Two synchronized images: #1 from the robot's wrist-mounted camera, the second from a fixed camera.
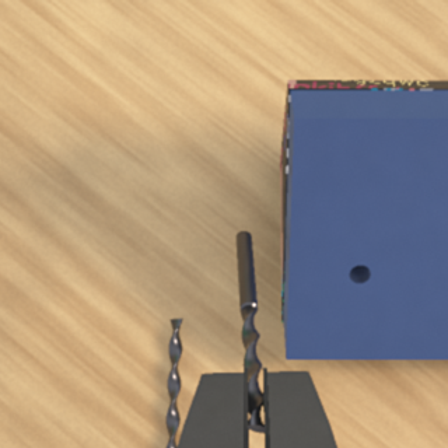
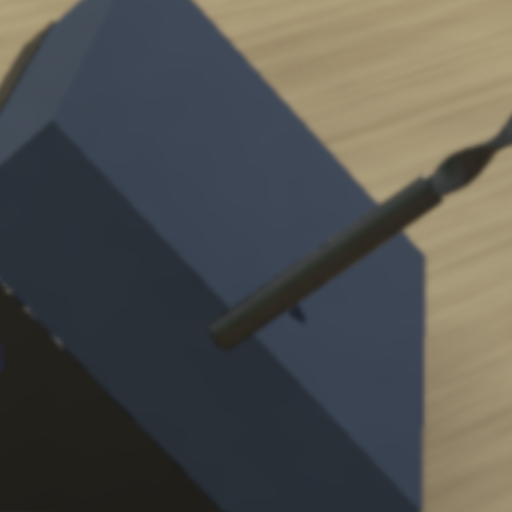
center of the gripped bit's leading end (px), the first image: [243, 236]
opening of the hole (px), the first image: [360, 274]
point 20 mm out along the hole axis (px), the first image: [371, 327]
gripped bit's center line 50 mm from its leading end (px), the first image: [255, 401]
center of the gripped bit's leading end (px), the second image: [217, 338]
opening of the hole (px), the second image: [292, 306]
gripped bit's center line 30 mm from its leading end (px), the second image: [477, 157]
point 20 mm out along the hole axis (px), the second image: [438, 191]
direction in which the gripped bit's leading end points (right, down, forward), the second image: [-0.78, 0.55, 0.30]
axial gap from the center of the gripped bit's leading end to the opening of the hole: 0.3 mm
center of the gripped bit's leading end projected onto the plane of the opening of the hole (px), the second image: [215, 340]
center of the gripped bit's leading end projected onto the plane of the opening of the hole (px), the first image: [243, 236]
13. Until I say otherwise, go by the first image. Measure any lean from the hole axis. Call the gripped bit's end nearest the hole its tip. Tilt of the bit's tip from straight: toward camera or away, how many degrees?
Toward, 4°
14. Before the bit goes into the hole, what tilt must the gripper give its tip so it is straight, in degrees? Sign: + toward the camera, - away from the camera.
-4°
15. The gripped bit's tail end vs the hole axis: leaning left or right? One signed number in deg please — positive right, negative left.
1
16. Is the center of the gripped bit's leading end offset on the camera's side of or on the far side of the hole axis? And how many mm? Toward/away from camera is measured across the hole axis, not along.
camera's side, 12.0 mm
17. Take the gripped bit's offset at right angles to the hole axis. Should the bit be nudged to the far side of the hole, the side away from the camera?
Yes
